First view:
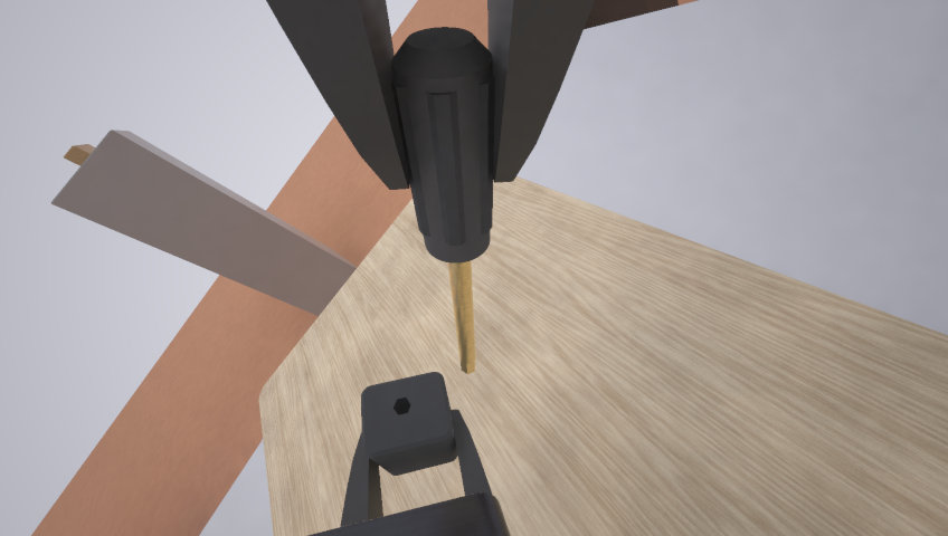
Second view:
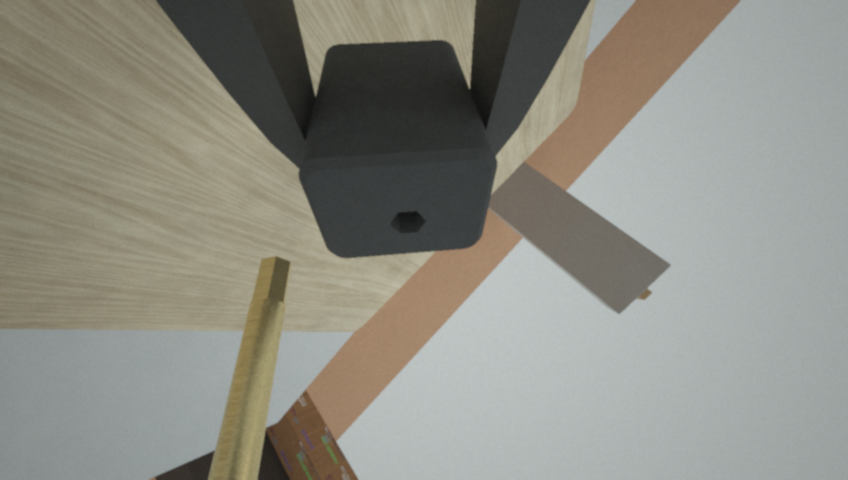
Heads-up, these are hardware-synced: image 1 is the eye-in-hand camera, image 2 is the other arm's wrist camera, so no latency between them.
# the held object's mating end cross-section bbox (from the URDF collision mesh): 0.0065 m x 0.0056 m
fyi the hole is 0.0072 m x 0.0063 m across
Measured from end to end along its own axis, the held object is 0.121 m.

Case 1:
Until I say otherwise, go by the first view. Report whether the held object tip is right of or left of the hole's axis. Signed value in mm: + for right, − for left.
29.7

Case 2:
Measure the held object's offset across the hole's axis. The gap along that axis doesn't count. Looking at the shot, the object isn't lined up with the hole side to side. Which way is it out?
Right

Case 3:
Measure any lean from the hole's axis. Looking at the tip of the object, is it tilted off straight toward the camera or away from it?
Toward

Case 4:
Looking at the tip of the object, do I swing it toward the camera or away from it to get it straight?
Away

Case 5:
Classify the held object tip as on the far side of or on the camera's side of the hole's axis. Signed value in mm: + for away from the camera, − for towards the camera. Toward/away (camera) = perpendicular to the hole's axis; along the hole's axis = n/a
6.1

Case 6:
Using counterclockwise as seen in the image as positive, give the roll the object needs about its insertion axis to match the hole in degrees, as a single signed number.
-11

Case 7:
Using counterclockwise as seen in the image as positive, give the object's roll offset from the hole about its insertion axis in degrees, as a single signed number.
11

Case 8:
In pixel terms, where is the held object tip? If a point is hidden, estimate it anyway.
[468, 367]

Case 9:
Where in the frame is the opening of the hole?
[402, 406]

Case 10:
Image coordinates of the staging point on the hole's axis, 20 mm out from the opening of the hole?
[392, 388]

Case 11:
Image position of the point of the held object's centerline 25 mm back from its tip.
[465, 337]

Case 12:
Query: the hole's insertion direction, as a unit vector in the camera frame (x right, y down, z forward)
[0.02, 0.61, 0.79]

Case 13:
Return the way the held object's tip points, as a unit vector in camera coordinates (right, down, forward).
[0.03, 0.65, 0.76]

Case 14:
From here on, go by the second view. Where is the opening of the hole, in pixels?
[408, 222]

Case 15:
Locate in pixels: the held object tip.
[276, 262]

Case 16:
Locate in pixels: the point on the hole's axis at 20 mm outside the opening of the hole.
[416, 316]

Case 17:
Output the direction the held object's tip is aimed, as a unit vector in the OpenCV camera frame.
[-0.10, -0.81, 0.58]

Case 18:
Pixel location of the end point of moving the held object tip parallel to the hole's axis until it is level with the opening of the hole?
[276, 261]

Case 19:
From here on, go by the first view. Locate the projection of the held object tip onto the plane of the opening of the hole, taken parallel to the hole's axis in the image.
[468, 367]
